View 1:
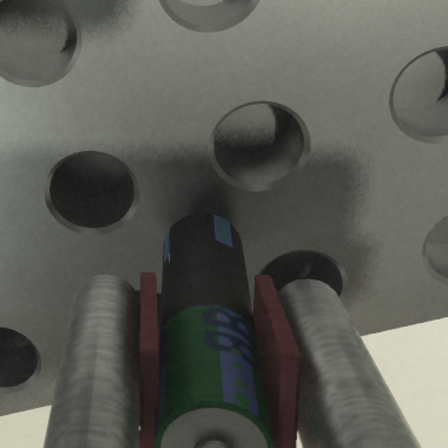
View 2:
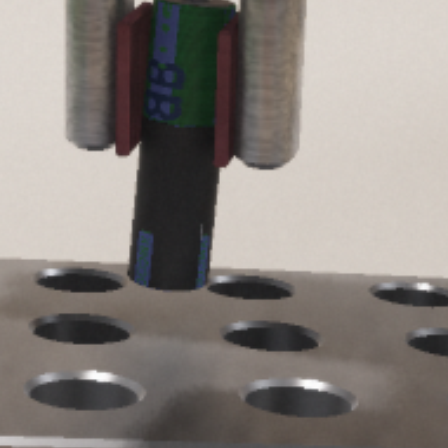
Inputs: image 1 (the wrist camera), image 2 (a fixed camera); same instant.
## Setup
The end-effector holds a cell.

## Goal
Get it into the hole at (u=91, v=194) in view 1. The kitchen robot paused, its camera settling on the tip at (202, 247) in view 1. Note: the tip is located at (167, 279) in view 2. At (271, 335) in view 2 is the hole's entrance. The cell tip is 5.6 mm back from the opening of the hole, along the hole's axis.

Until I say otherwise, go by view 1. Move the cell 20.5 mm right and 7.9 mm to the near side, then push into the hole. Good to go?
No. That move goes the wrong way. Swing the cell's rear end 3 deg right and 4 deg to the far side, pivoting on its tip. Shift the cell 20.5 mm left and 7.9 mm to the near side. Then slide it straight in.
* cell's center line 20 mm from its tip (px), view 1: (206, 309)
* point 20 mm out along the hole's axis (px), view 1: (83, 253)
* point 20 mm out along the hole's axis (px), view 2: (280, 221)
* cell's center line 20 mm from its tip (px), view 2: (178, 170)
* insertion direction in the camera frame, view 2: [-0.08, 0.98, 0.16]
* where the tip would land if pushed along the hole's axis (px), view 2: (165, 309)
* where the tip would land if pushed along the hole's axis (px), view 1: (200, 231)

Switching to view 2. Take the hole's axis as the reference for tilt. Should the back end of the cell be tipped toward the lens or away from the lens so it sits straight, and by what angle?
Away from the lens, 4°
